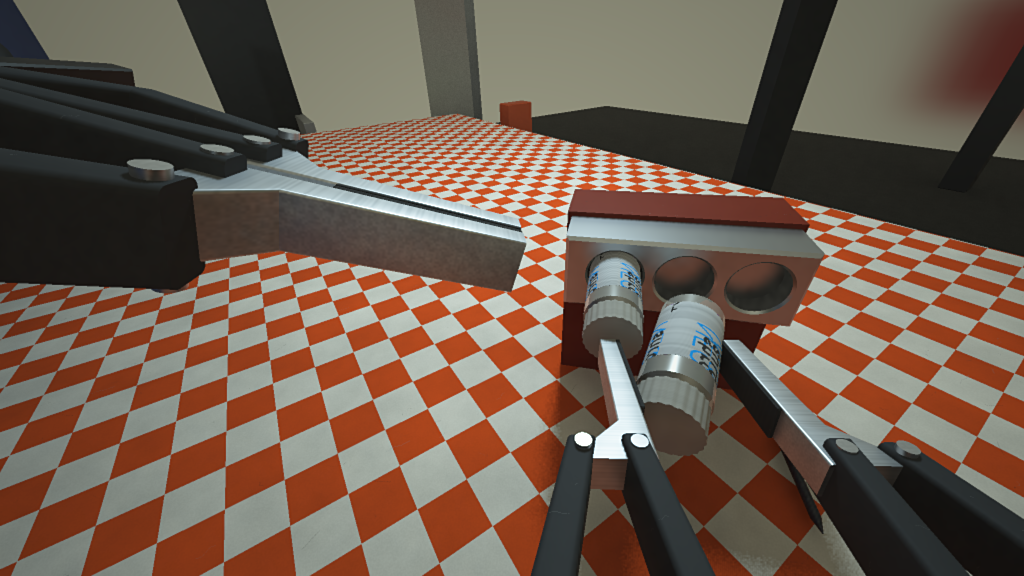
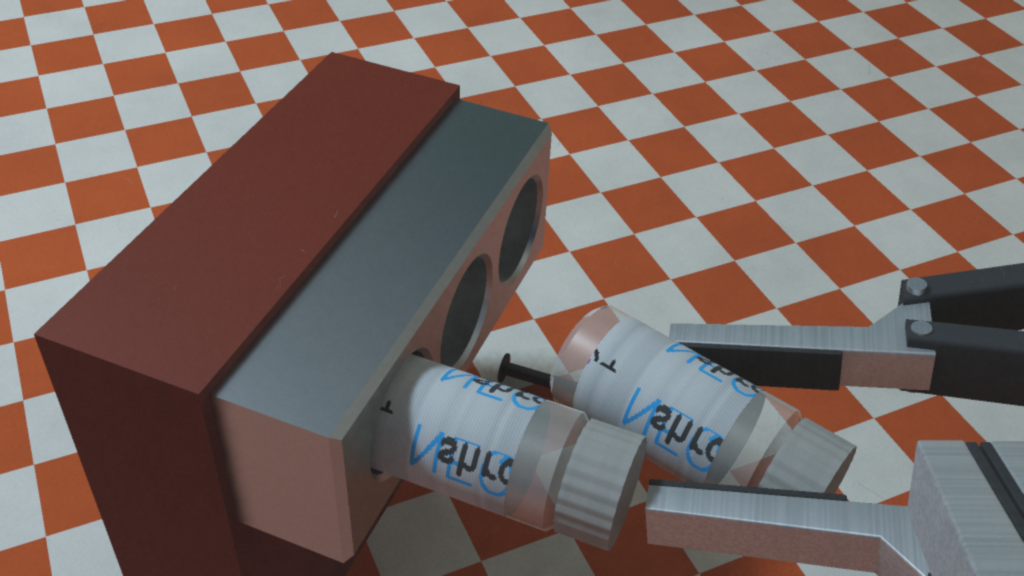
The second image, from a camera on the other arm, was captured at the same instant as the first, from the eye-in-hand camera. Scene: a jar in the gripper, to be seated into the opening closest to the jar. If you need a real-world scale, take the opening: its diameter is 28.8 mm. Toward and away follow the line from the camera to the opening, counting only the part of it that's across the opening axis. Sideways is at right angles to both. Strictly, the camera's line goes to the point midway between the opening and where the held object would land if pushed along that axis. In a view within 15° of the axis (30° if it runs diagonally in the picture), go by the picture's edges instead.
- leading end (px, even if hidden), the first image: (692, 316)
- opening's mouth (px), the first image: (683, 282)
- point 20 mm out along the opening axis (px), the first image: (689, 304)
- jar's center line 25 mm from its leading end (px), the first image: (683, 351)
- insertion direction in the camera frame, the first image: [0.24, -0.54, 0.80]
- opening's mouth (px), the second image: (467, 314)
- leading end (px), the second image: (578, 350)
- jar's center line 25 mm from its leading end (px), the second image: (667, 403)
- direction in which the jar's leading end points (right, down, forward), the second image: [-0.79, -0.46, 0.40]
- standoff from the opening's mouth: 29 mm
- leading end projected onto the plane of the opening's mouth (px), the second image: (467, 315)
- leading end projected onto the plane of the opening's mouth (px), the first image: (683, 282)

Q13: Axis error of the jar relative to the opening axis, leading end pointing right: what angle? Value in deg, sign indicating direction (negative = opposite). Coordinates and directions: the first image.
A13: 14

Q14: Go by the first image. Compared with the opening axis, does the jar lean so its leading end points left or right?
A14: right

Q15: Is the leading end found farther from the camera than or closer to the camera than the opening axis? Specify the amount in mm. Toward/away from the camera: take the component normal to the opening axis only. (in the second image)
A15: 0 mm
